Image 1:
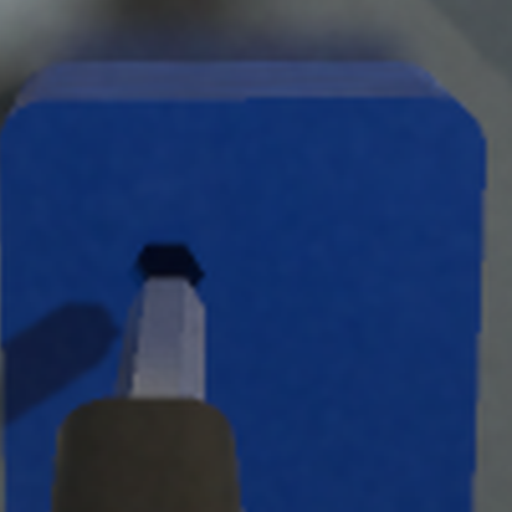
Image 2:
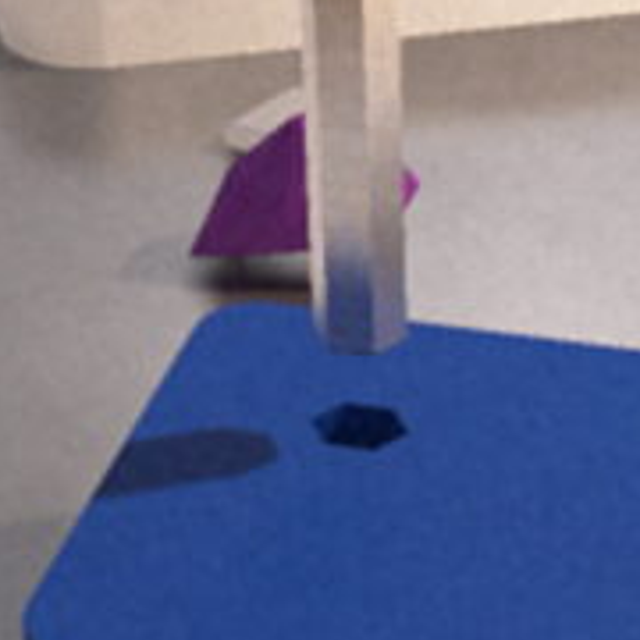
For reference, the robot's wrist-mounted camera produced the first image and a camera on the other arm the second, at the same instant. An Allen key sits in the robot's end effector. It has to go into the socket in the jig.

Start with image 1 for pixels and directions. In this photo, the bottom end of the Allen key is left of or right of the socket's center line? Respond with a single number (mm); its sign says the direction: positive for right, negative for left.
0
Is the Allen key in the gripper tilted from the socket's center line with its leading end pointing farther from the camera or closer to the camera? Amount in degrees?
0.1° closer
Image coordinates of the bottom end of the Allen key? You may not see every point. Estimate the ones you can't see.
(167, 308)
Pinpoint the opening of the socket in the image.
(166, 274)
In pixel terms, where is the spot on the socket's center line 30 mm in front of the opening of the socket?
(167, 372)
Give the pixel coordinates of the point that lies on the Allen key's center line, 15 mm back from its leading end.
(162, 359)
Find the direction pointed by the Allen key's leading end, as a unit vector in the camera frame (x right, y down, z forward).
[0.05, -0.15, 0.99]
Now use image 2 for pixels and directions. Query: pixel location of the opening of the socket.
(359, 426)
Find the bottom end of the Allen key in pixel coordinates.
(360, 338)
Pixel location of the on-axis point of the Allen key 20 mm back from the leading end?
(354, 164)
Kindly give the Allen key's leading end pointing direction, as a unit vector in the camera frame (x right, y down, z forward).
[0.11, 0.90, 0.42]
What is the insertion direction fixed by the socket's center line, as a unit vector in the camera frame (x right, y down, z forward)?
[0.07, 0.90, 0.44]
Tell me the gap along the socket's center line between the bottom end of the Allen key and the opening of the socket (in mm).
11
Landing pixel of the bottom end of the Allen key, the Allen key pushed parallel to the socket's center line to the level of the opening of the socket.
(359, 428)
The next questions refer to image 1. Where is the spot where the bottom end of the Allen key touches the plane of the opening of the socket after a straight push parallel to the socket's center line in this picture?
(166, 276)
